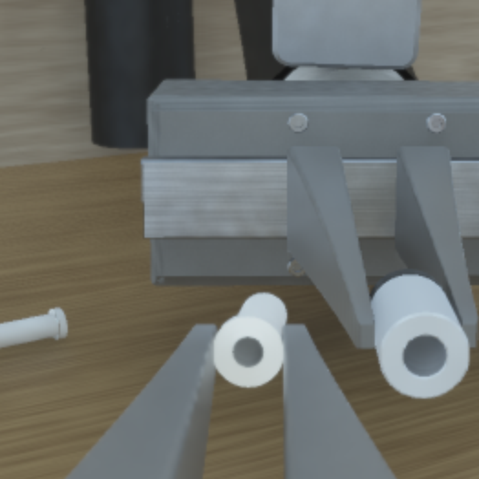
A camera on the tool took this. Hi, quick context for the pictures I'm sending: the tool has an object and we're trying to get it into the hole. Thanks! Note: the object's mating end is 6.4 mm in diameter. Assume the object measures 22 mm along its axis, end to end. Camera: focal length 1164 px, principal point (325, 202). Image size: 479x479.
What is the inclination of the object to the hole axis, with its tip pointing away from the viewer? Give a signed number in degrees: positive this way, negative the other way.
7

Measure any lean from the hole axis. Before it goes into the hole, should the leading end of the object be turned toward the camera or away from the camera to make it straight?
toward

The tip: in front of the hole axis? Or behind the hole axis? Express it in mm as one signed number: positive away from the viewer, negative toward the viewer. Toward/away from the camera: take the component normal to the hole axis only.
-14

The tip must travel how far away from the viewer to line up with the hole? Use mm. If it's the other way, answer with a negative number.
14

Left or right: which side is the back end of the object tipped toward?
Left

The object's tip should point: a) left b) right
a
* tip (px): (263, 315)
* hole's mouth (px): (425, 356)
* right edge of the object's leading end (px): (286, 311)
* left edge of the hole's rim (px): (403, 360)
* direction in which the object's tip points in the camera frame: [0.03, -0.10, 0.99]
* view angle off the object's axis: 13°
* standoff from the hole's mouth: 11 mm
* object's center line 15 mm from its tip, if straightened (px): (262, 351)
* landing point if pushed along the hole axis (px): (264, 292)
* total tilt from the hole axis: 7°
